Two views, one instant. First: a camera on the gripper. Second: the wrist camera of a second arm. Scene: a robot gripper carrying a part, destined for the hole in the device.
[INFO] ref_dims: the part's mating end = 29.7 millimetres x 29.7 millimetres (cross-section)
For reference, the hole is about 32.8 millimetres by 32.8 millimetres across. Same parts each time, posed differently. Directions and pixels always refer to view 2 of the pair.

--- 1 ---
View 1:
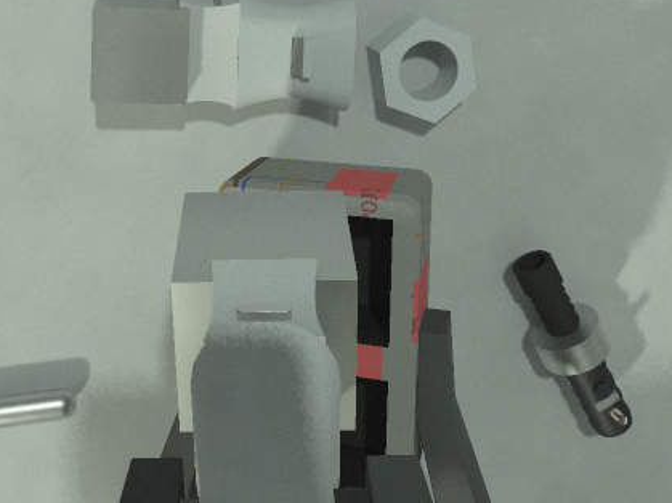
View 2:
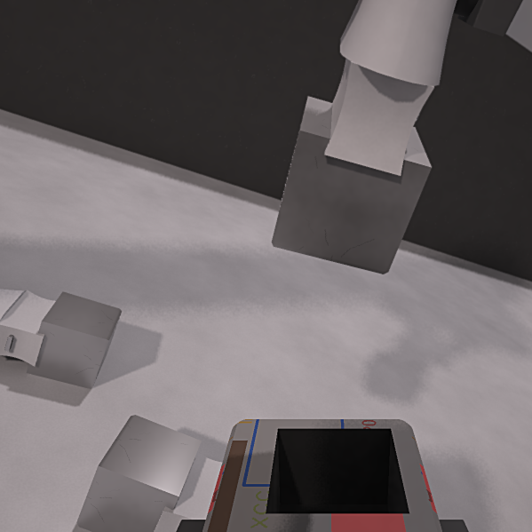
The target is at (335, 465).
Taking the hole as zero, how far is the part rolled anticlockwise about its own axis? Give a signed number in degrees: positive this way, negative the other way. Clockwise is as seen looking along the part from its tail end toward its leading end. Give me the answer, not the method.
0
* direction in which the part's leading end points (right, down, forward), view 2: [-0.27, 0.81, 0.52]

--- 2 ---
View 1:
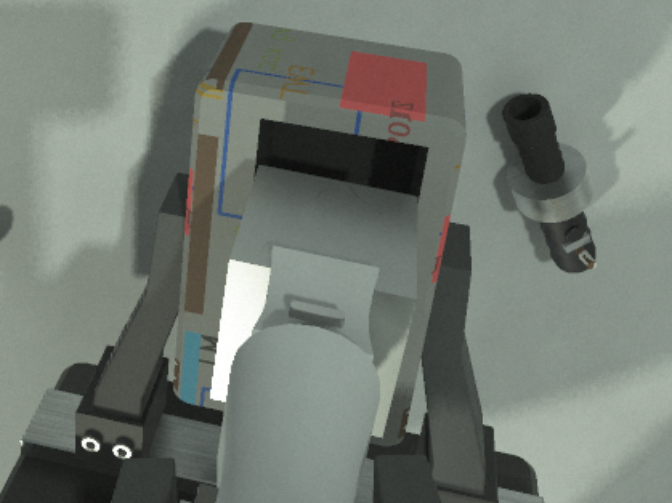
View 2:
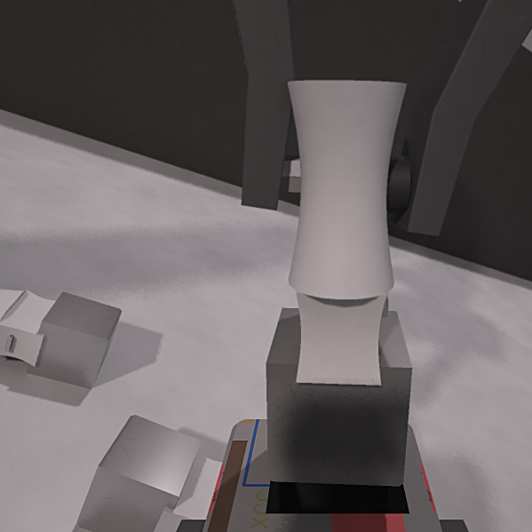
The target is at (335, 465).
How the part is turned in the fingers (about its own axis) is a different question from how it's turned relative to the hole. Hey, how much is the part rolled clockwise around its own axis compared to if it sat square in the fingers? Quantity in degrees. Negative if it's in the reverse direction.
+8
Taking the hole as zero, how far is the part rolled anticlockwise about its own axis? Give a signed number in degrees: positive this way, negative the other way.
-2
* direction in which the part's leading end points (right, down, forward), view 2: [-0.02, 0.95, 0.30]
